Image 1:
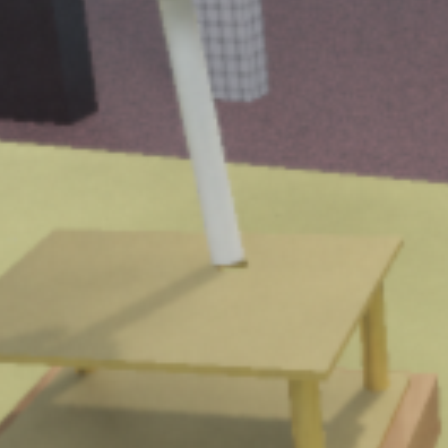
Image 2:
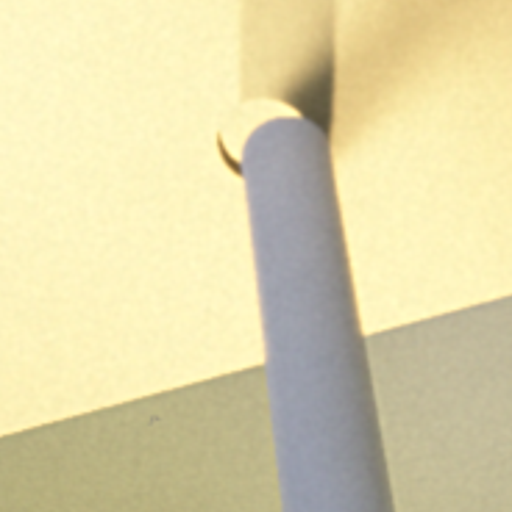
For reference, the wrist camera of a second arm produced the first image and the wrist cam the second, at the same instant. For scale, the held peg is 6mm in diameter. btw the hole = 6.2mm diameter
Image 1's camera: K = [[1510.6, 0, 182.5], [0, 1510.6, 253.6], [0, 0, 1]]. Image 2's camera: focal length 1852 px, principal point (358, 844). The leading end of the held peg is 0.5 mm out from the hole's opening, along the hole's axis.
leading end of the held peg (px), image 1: (227, 259)
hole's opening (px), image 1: (231, 264)
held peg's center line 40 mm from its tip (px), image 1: (185, 47)
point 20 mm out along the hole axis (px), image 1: (220, 161)
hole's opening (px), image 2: (264, 142)
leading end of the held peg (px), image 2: (286, 157)
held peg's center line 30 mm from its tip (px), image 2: (330, 455)
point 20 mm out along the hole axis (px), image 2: (246, 326)
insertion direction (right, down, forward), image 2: [0.02, -0.78, 0.63]
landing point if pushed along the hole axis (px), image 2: (286, 153)
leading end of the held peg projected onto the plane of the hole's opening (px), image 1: (227, 262)

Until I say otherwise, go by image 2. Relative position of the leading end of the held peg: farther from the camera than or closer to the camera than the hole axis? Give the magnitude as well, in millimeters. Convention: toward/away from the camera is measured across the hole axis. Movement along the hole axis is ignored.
farther, 0.6 mm

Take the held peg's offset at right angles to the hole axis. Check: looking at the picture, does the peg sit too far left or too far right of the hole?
Too far right

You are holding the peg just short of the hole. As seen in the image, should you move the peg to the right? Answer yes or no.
No

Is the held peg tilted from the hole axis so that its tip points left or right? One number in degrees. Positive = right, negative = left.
-7

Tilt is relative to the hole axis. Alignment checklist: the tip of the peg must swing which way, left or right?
right

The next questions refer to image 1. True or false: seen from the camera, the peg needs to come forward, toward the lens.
True

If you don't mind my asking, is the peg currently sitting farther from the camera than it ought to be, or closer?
farther

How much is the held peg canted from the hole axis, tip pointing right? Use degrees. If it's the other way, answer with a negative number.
5

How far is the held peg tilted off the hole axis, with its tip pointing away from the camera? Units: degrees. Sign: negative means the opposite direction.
-5

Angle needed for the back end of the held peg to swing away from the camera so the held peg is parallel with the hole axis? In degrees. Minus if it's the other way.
-5
